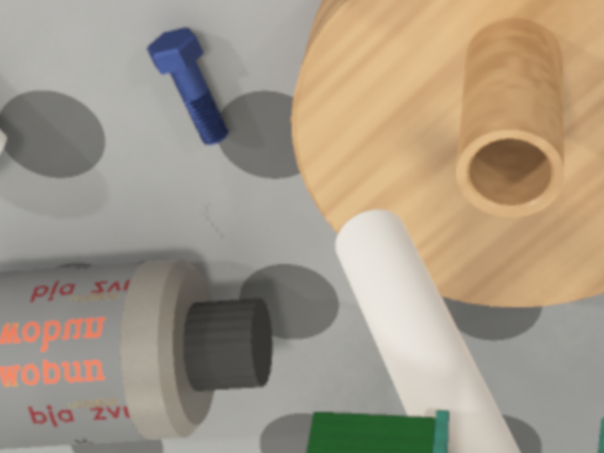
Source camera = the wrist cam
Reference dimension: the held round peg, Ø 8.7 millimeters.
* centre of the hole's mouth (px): (510, 174)
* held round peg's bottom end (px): (370, 239)
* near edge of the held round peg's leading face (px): (372, 210)
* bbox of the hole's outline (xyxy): [469, 140, 551, 207]
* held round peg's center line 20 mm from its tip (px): (422, 348)
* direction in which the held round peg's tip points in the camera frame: [-0.36, -0.49, 0.79]
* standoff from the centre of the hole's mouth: 24.6 mm
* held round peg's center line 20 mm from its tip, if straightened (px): (352, 356)
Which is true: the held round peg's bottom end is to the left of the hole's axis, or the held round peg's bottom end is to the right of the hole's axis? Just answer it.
left
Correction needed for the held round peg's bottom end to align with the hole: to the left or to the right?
right
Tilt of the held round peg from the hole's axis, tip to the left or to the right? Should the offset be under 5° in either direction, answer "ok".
left
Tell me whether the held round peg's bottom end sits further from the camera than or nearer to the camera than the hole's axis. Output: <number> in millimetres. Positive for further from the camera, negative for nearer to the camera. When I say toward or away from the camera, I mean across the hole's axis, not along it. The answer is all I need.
-6.8
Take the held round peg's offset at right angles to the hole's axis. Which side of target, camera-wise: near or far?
Near.
